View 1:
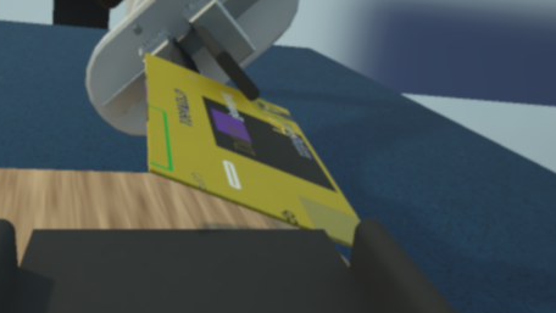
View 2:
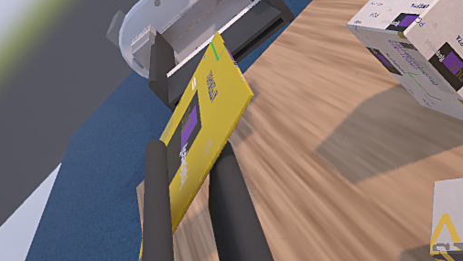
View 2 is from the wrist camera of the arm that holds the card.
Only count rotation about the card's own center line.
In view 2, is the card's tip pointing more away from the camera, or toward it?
away
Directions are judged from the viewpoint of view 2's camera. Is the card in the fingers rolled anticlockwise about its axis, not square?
no
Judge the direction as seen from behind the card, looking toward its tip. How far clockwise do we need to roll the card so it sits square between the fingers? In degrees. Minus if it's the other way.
-26.4
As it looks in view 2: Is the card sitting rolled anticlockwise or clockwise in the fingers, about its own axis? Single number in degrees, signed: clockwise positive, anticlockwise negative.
26.4
